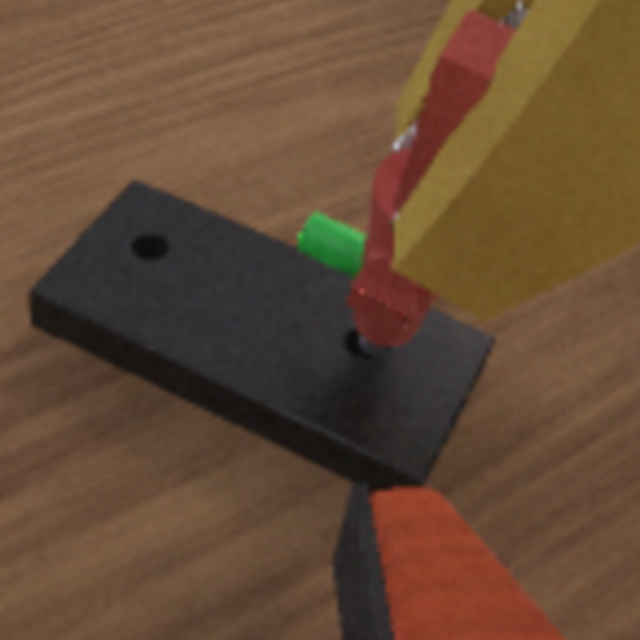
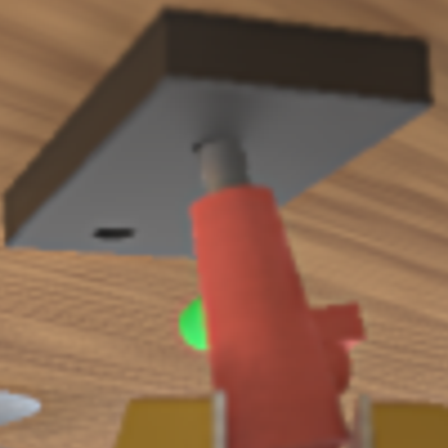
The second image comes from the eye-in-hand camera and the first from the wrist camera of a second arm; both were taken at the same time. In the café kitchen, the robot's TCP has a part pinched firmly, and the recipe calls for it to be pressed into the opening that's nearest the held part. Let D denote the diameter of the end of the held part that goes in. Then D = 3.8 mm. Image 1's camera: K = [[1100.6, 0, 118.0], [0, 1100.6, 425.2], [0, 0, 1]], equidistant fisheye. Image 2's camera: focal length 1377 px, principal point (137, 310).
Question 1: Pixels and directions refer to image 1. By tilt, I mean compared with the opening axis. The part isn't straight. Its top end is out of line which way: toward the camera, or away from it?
toward

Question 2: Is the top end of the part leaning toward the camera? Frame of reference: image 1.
Yes

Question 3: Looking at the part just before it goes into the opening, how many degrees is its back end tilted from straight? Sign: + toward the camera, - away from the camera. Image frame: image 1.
+9°

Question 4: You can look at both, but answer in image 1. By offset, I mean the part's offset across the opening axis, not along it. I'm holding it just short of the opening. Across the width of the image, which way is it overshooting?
To the right.

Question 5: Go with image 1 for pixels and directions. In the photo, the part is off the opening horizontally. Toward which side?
The right side

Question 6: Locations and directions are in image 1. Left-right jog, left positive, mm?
1.4 mm

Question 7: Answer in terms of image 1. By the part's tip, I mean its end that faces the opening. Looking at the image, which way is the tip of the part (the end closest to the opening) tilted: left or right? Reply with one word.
left

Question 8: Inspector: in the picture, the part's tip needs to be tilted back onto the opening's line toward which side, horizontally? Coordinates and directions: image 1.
Right

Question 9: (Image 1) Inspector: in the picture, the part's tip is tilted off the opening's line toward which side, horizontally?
Left
